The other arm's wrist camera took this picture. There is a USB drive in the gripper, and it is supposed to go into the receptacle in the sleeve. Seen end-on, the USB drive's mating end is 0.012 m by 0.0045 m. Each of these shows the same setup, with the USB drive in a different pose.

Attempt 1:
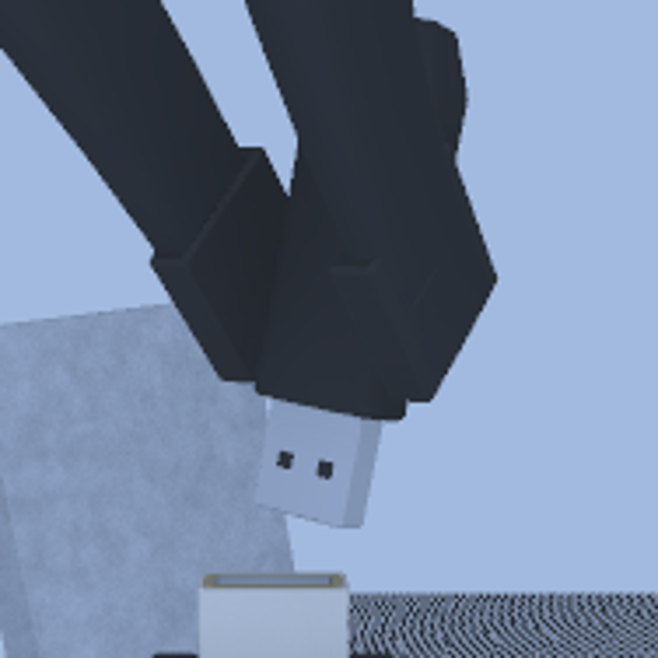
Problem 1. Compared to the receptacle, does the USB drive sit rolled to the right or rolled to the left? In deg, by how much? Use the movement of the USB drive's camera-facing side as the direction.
36.5° left
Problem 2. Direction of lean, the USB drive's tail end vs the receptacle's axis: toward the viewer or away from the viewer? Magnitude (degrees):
1.2° away
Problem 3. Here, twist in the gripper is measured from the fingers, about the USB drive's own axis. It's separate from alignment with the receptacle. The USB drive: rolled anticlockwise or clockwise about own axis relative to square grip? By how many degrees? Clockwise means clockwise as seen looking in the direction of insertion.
0.2° anticlockwise
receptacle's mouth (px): [273, 580]
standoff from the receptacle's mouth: 6.3 mm

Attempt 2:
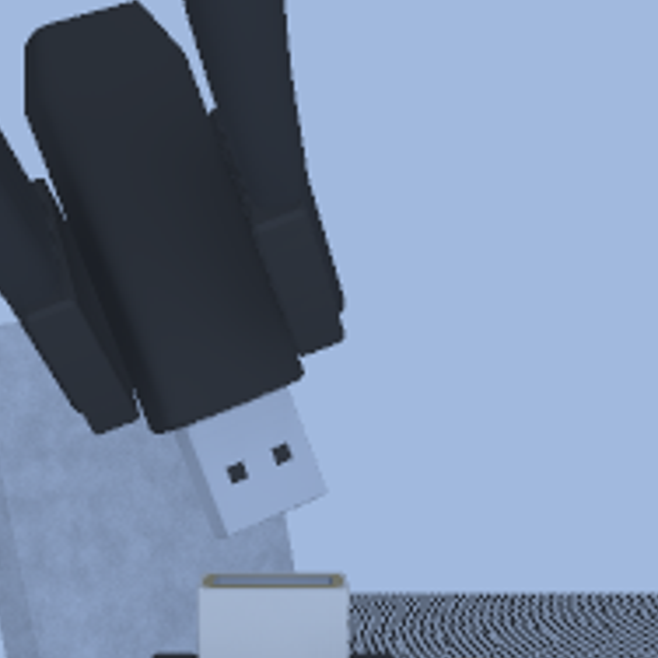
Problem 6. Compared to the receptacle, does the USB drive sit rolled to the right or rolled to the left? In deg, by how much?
24.3° right
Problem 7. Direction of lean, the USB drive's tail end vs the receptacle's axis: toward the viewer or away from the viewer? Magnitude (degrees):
1.1° away
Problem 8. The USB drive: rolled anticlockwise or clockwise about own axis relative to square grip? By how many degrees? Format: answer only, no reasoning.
24.3° anticlockwise
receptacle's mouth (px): [273, 580]
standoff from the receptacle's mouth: 7.6 mm

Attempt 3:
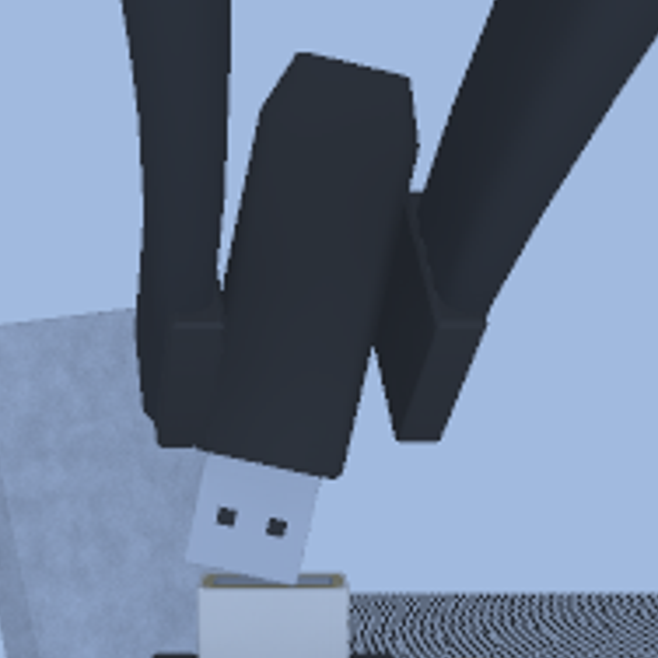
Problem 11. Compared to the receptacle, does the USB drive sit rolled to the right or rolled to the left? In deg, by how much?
0.8° right
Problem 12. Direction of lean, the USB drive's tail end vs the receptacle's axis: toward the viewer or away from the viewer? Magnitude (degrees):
0.2° away
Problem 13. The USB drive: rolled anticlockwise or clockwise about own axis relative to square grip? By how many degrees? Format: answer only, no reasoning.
10.6° clockwise
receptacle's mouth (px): [273, 580]
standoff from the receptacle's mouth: 1.4 mm

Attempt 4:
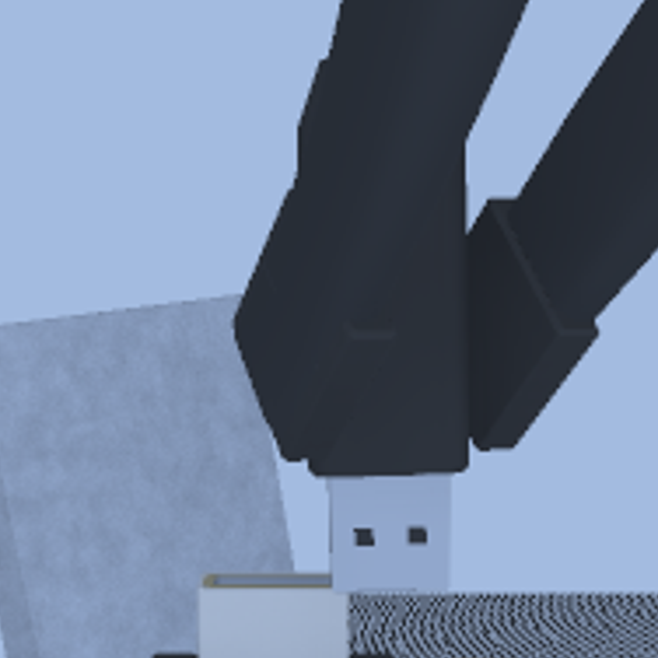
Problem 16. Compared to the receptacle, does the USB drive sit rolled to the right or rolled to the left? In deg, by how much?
0.5° left
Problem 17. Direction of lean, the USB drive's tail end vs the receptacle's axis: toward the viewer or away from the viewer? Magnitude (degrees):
1.2° away
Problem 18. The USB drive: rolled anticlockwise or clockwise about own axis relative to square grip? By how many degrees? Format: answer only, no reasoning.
26.0° clockwise
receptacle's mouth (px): [273, 580]
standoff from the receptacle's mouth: 0.4 mm
